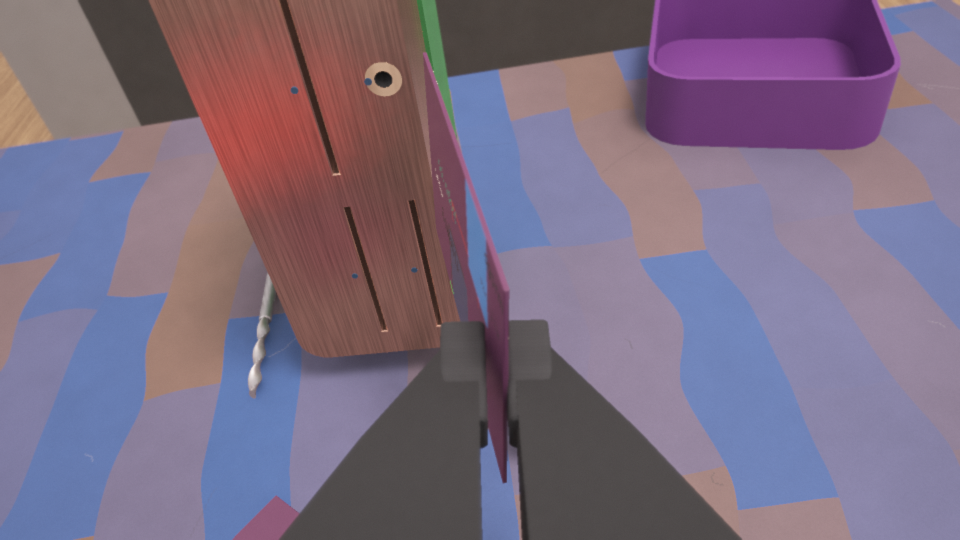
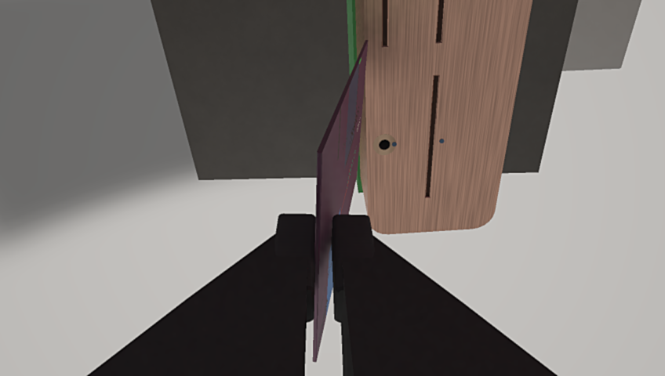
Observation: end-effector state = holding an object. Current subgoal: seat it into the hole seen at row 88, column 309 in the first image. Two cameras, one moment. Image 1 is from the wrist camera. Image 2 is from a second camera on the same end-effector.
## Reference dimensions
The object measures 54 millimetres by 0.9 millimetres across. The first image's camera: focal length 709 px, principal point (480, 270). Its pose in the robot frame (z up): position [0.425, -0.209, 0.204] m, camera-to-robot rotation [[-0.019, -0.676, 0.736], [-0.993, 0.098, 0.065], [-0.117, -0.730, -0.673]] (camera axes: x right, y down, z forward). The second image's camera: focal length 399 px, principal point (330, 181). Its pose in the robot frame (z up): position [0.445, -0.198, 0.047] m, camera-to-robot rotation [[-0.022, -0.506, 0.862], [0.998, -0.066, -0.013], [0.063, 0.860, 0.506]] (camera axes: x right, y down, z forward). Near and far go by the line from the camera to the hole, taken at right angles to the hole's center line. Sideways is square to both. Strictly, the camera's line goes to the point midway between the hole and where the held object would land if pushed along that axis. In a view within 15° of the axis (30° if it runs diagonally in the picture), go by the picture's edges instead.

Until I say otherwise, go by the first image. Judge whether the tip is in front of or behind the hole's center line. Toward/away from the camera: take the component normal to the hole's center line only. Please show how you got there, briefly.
The first image: tip at (431, 148), hole at (309, 88)
The second image: tip at (360, 114), hole at (431, 141)
Let g be the gap along the axis, d the offset away from the first image's camera, and s the offset to the right in the first image
s ≈ 34.0 mm
In the first image it looks 3.5 mm out along the axis: 0.51 g + 0.85 d - 0.15 s = 3.5
In the second image it looks -22.0 mm out along the axis: 0.48 g - 0.55 d - 0.68 s = -22.0
Solving: g = 8.3 mm, d = 5.2 mm
Final answer: Behind

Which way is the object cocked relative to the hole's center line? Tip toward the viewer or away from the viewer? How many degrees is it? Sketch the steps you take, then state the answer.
Tip at (431, 148)
50 mm back along its center line: (467, 269)
If it were straight, that would be at (424, 276)
The difference has a component of 11.5 px toward the viewer
At about 3.47 px/mm, that's 11.5 / 3.47 = 3.3 mm
Its back end leans asin(3.3 / 50) = 4° that way, so its tip points away from the viewer
Final answer: 4° away

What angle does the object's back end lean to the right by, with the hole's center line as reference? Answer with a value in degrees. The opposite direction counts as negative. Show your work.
Tip at (431, 148)
50 mm back along its center line: (467, 269)
If it were straight, that would be at (424, 276)
The difference has a component of 40.2 px to the right
At about 4.61 px/mm, that's 40.2 / 4.61 = 8.7 mm
Its back end leans asin(8.7 / 50) = 10° that way, so its tip points to the left
Final answer: 10

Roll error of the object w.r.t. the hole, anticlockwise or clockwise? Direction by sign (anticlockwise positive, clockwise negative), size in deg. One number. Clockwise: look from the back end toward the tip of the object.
-6
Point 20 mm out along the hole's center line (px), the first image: (296, 128)
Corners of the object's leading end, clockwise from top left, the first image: (423, 57), (426, 57), (438, 223), (435, 224)
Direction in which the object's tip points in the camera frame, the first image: [-0.20, -0.65, 0.73]
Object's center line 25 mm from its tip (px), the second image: (353, 142)
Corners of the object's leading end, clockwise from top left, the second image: (365, 43), (367, 44), (357, 173), (355, 173)
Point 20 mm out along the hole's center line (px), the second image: (444, 164)
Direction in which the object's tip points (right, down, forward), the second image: [0.16, -0.51, 0.85]
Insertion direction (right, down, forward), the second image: [-0.02, -0.51, 0.86]
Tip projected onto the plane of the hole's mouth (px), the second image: (359, 106)
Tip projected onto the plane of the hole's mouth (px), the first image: (432, 132)

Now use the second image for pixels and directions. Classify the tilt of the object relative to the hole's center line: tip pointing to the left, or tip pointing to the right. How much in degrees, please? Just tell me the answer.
10° right

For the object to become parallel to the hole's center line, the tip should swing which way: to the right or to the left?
Left

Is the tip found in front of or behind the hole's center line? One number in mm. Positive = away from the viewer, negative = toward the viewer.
-27.2

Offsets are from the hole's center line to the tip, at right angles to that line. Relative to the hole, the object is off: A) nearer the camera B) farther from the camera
A
